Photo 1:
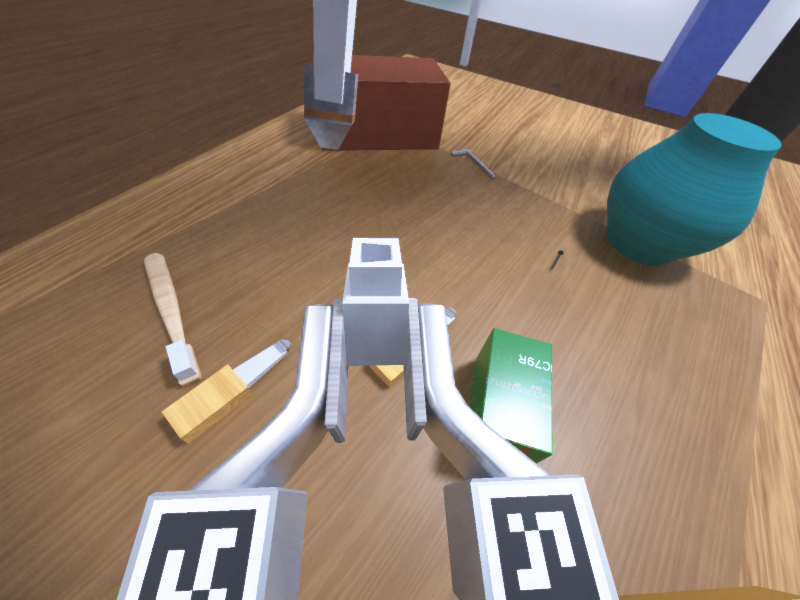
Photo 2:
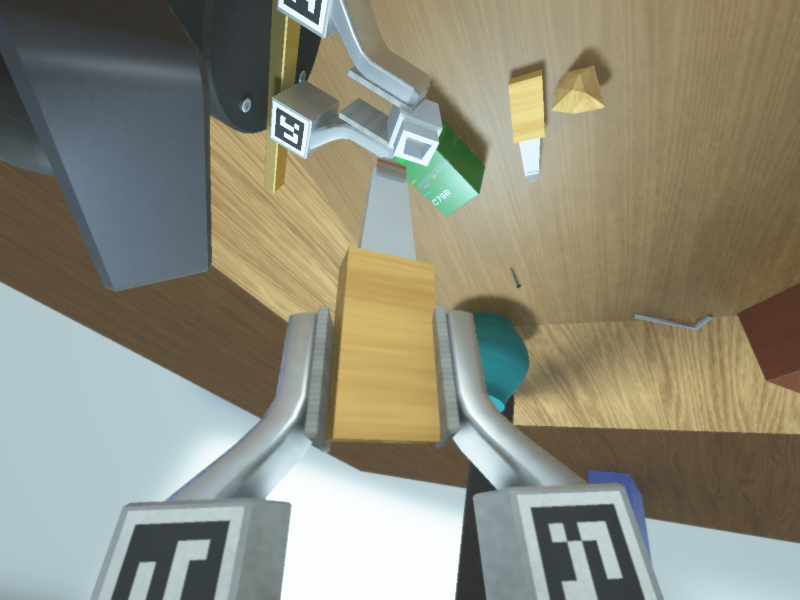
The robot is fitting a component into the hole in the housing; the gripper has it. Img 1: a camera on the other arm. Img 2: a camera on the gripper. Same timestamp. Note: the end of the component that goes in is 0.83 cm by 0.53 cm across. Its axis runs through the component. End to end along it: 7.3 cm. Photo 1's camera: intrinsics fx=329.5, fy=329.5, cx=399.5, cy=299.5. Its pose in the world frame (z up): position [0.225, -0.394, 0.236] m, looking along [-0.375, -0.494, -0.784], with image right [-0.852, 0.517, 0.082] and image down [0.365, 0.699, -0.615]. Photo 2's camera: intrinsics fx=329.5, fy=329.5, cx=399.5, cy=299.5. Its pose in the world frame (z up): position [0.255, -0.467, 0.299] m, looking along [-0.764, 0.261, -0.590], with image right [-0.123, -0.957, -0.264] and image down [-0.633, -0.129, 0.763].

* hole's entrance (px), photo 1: (375, 251)
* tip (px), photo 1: (330, 146)
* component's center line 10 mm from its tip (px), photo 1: (334, 52)
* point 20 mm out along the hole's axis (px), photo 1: (375, 140)
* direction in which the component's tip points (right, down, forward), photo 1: [-0.16, 0.82, 0.54]
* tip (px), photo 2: (389, 161)
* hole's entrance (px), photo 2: (416, 149)
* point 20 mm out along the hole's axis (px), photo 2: (420, 187)
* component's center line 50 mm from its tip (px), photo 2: (384, 325)
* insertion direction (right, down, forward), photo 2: [-0.04, -0.84, 0.54]
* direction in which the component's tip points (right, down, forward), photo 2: [0.01, -0.90, 0.44]
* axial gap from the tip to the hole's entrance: 20.9 mm
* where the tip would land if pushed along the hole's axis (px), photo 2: (387, 121)
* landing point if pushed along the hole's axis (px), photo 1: (340, 283)

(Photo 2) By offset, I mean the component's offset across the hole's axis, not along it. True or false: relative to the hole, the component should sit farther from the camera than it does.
True

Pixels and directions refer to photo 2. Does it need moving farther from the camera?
Yes.

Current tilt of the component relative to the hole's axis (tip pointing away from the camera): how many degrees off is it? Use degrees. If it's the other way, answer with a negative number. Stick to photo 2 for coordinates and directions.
-6

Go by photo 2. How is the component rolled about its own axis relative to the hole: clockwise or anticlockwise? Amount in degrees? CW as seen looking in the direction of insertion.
0°

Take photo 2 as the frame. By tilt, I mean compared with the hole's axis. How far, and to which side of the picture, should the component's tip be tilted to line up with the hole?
3° to the left

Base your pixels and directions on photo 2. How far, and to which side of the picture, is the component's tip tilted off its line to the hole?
3° to the right

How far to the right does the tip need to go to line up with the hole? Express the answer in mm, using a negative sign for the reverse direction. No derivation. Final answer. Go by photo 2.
8.6
